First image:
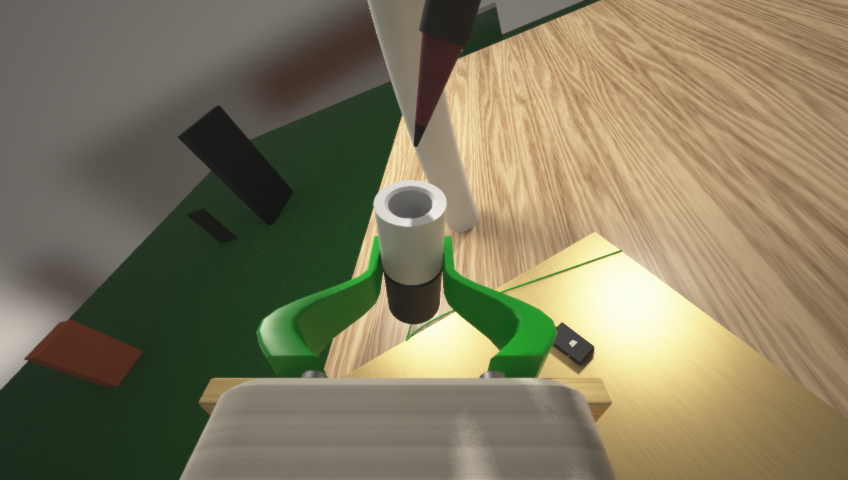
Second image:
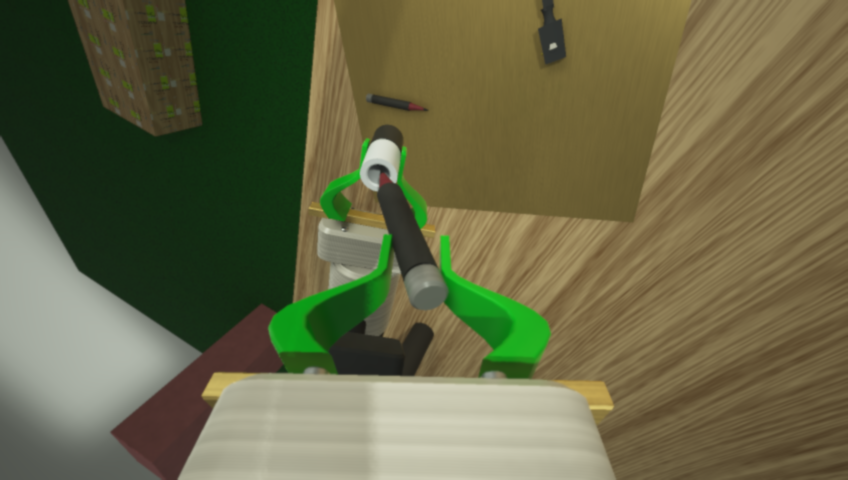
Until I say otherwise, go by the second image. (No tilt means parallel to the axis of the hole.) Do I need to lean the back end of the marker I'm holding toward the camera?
No.

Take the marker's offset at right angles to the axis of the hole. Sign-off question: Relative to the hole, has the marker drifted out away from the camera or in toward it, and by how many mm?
In toward the camera, 9.5 mm

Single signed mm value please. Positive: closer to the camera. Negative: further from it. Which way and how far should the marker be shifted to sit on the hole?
-9.5

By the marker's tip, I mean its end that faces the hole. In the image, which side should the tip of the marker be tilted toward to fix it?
Right

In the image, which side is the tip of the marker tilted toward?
Left
